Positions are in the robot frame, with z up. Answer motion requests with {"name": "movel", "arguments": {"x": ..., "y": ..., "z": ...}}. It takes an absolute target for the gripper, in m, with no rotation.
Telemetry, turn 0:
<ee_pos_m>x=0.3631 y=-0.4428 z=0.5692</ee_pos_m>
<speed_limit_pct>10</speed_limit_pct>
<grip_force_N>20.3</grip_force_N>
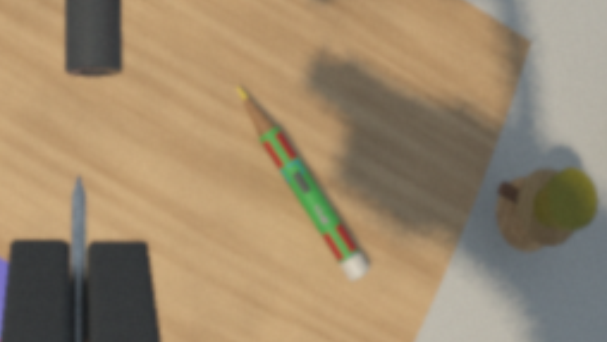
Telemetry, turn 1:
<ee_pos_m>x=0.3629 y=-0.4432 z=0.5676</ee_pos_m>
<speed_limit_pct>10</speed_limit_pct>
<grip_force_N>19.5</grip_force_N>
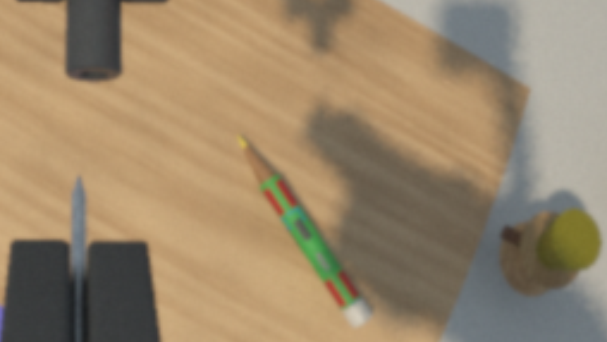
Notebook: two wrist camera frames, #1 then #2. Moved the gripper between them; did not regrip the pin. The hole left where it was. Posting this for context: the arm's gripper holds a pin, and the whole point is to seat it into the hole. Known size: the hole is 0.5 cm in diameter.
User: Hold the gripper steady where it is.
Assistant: {"name": "movel", "arguments": {"x": 0.3629, "y": -0.4432, "z": 0.5676}}
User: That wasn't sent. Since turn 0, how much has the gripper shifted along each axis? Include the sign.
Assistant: x=-0.0002 y=-0.0004 z=-0.0016
